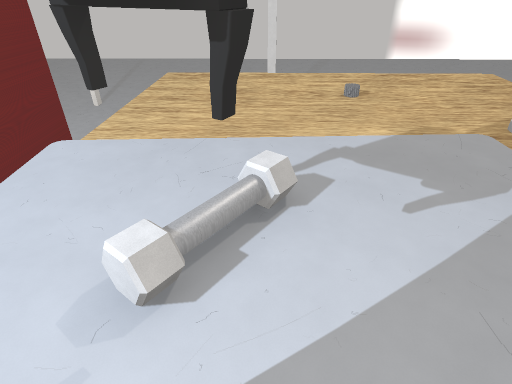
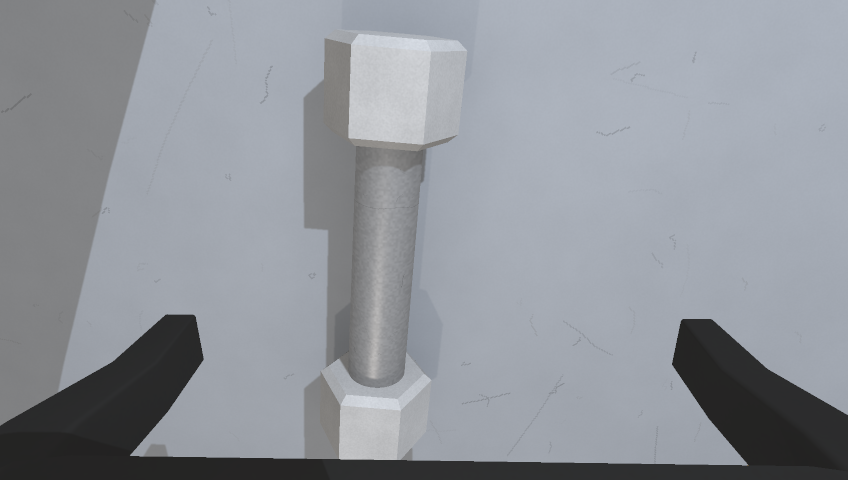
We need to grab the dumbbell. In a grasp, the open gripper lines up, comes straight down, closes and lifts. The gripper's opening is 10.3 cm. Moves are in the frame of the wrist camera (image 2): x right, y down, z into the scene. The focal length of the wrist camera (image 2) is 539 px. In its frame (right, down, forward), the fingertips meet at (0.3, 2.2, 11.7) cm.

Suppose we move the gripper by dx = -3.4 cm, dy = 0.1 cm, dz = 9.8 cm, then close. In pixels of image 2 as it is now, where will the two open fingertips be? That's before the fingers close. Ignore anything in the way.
(217, 296) and (475, 298)

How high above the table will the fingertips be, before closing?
2.3 cm

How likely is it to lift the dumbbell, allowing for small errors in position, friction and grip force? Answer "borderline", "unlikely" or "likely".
borderline

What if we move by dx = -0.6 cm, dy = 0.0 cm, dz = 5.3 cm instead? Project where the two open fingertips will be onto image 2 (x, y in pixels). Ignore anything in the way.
(251, 307) and (579, 310)

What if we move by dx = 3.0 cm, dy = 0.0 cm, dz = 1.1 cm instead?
(342, 330) and (781, 334)
